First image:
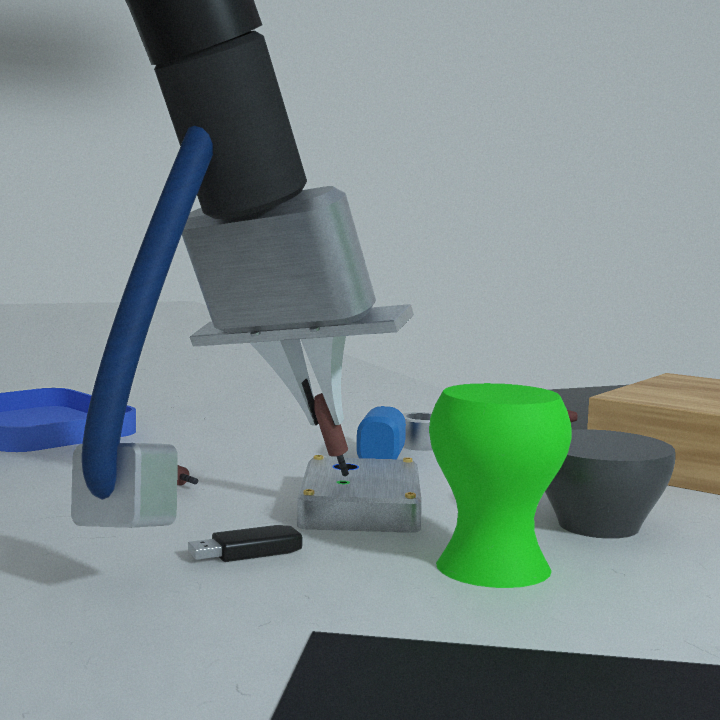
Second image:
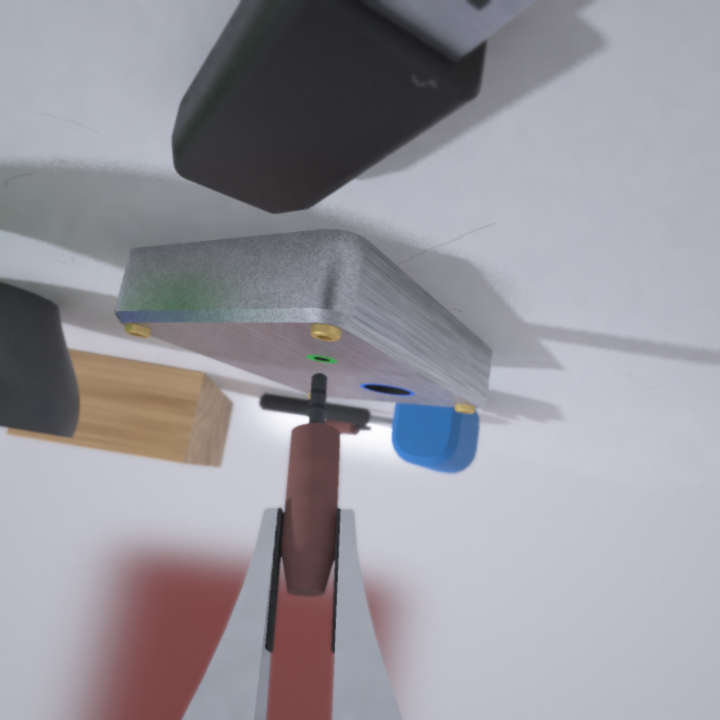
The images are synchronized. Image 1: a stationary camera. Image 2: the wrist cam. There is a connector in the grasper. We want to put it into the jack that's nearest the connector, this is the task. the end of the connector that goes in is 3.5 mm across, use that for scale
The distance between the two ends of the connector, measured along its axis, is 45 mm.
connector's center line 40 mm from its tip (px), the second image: (307,561)
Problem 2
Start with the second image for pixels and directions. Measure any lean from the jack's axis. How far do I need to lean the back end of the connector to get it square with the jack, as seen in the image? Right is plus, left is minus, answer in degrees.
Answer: -6°
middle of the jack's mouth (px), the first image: (343,482)
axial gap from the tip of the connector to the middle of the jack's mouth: 3.3 mm
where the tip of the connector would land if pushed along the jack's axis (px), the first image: (345,481)
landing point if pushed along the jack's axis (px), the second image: (322,361)
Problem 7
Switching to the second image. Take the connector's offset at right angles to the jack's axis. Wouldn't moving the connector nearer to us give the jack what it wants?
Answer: Yes
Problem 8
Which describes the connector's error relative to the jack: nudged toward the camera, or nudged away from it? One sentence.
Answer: It's nudged away from the camera.
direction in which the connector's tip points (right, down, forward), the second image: [0.02, -0.85, 0.53]
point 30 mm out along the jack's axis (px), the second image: (296,498)
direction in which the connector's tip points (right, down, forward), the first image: [0.27, 0.89, 0.36]
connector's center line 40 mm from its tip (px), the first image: (323,405)
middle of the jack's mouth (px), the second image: (321,359)
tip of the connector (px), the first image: (345,475)
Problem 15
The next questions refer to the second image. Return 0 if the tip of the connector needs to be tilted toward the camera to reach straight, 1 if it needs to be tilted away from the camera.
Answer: 0
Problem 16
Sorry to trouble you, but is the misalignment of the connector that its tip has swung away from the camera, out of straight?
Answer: Yes
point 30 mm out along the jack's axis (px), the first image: (344,424)
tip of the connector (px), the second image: (319,375)
